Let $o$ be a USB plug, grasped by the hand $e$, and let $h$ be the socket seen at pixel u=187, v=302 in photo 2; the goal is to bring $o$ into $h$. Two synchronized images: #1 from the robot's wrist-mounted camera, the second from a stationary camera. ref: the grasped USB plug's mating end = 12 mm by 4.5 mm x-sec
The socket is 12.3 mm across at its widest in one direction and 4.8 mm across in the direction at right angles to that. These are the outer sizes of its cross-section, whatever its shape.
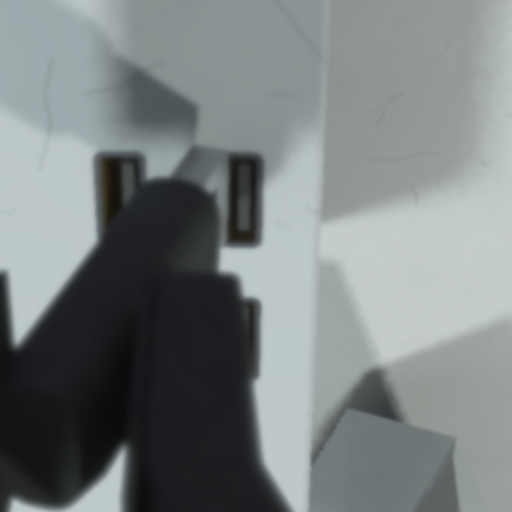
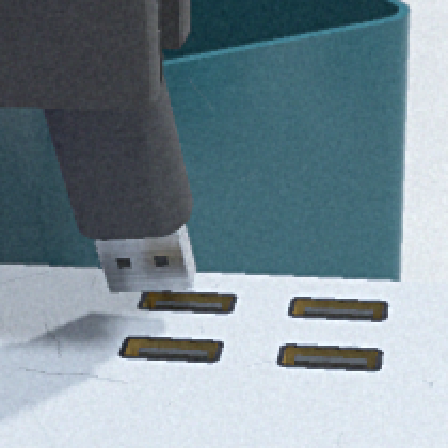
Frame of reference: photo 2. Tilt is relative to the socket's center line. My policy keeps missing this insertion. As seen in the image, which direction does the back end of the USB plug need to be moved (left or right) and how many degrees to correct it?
Right, 9 degrees

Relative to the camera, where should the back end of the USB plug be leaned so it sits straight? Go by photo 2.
Away from the camera

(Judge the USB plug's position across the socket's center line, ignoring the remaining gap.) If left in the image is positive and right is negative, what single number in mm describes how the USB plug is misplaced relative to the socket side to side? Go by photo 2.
+5 mm

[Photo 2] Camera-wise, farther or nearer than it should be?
Nearer
